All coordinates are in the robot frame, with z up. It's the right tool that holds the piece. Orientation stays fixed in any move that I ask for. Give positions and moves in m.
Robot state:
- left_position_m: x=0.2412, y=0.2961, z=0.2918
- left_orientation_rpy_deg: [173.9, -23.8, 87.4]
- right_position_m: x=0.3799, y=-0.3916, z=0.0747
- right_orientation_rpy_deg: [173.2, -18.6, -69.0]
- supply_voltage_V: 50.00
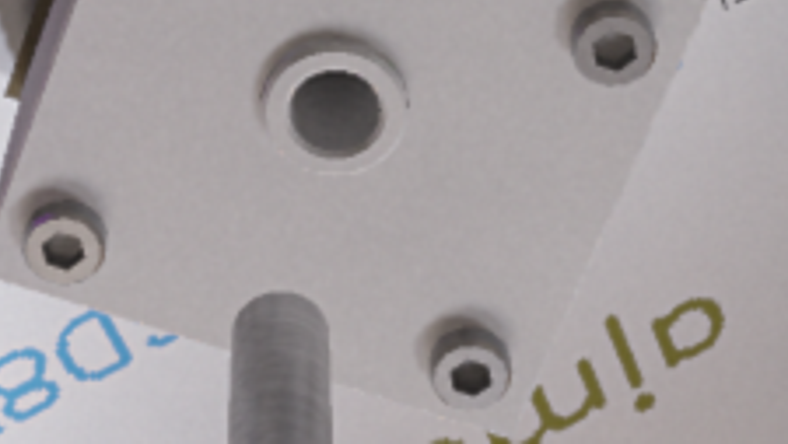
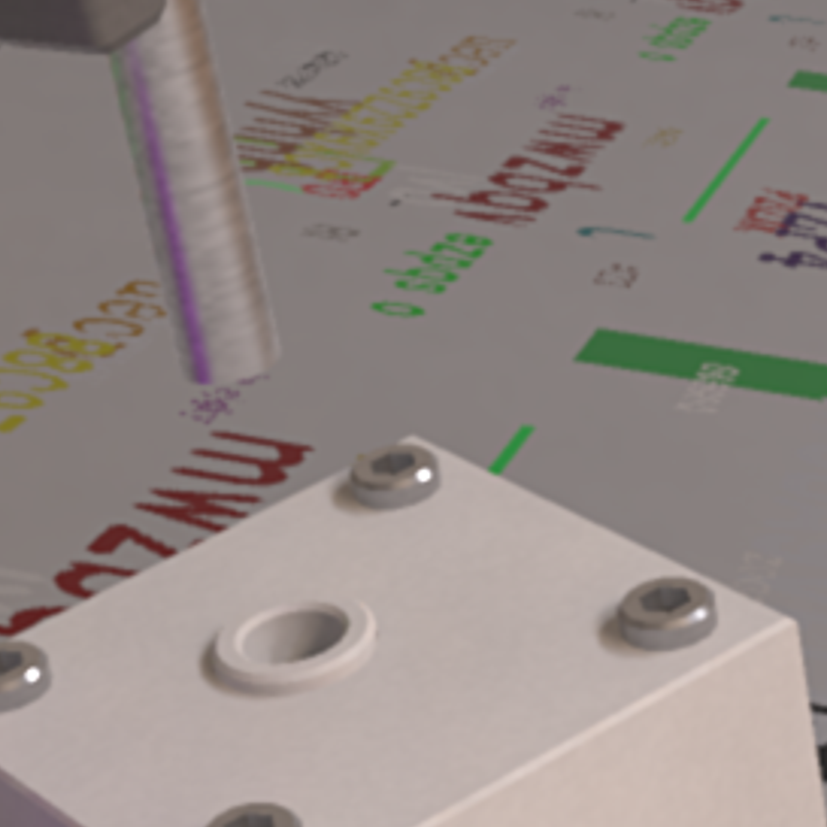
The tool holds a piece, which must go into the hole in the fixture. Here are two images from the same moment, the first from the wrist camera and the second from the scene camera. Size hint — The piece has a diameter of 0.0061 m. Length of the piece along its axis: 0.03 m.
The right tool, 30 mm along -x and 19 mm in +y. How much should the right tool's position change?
x=-0.0300, y=0.0190, z=0.0000
